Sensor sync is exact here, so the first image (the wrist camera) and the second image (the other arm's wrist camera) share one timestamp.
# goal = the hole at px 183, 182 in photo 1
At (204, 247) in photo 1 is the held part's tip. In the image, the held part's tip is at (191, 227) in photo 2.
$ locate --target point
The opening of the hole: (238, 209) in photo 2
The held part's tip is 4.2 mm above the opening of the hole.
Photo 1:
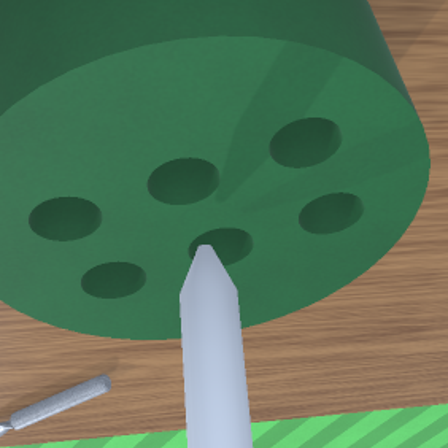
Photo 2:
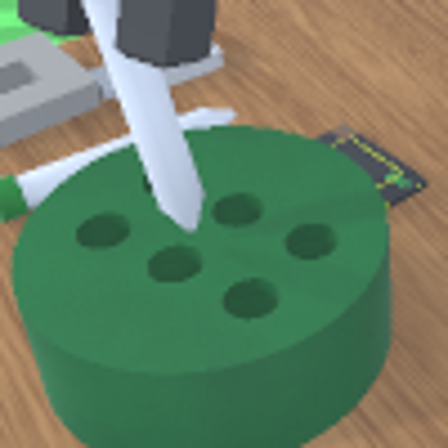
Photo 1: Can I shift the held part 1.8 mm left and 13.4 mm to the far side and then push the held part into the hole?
No. That move goes the wrong way. Swing the held part's tail end 4 deg right and 6 deg to the near side, pivoting on its tip. Move the held part 1.8 mm left and 13.4 mm to the near side. Then guide it straight in.
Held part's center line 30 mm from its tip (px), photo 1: (218, 426)
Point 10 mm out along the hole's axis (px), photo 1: (191, 231)
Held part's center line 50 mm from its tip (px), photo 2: (124, 39)
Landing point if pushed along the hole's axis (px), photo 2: (194, 241)
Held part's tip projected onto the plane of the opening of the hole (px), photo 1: (201, 228)
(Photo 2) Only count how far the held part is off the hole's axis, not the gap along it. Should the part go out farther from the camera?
Yes
